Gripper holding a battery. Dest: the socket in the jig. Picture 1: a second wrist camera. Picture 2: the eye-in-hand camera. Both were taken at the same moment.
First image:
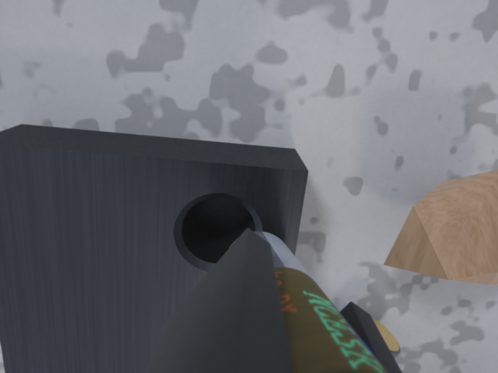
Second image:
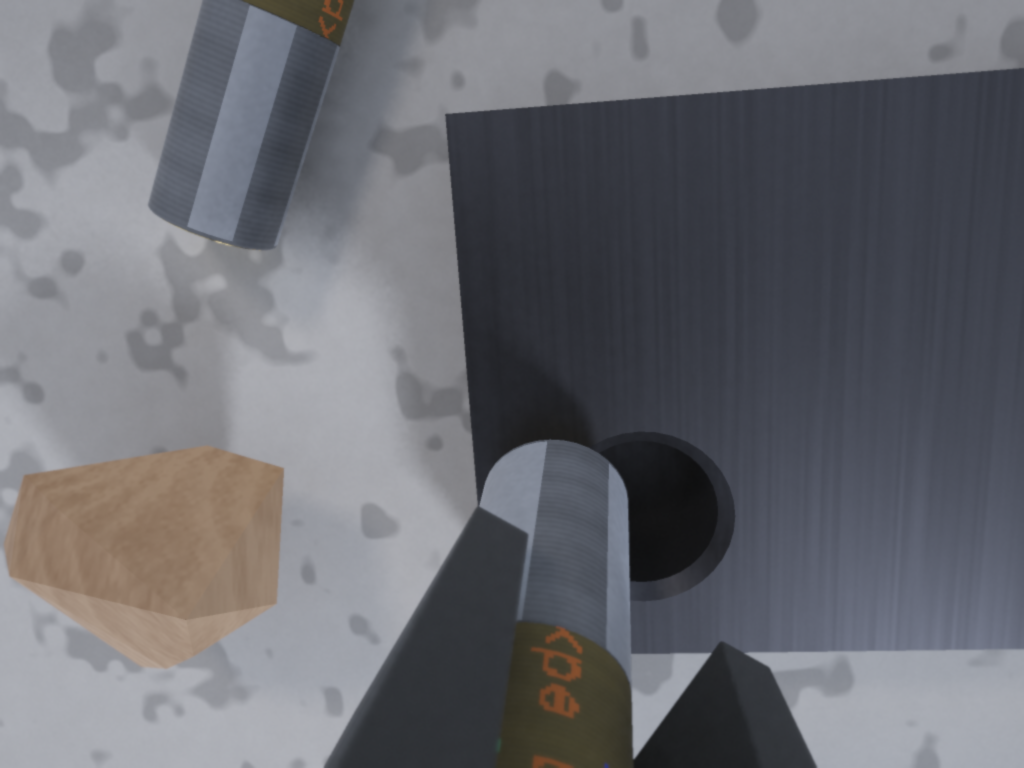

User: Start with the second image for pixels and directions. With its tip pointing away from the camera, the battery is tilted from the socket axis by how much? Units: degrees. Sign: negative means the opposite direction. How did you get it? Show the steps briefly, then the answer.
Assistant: Tip at x=555, y=498
20 mm back along its center line: x=537, y=653
If it were straight, that would be at x=547, y=600
The difference has a component of 56.6 px farther from the camera
At about 11.79 px/mm, that's 56.6 / 11.79 = 4.8 mm
Its tail end leans asin(4.8 / 20) = 14° that way, so its tip points closer to the camera
Answer: -14
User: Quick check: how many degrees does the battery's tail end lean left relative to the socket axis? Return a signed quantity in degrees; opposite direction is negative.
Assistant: 3
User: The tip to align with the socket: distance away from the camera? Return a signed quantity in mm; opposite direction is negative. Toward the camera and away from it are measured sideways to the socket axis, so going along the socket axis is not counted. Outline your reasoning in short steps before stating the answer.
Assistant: The second image: tip at x=555, y=498, socket at x=641, y=518
The first image: tip at x=257, y=264, socket at x=218, y=234
Let g be the gap along the axis, d the offset away from the second image's camera, and s the offset to the right in the second image
s ≈ -8.7 mm
In the second image it looks -3.4 mm out along the axis: 0.41 g + 0.91 d + 0.11 s = -3.4
In the first image it looks 5.5 mm out along the axis: 0.46 g - 0.89 d + 0.02 s = 5.5
Solving: g = 3.8 mm, d = -4.4 mm
Answer: 4.4
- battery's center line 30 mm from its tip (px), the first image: x=287, y=333
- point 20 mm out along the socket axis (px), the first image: x=213, y=289
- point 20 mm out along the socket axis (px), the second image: x=661, y=620
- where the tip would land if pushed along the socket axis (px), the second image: x=556, y=483
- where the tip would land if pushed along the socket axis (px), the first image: x=256, y=254
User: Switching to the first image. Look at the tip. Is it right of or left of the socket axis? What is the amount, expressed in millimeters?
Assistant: right, 8.3 mm
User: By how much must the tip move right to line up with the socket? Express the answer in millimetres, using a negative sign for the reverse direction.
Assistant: -8.3
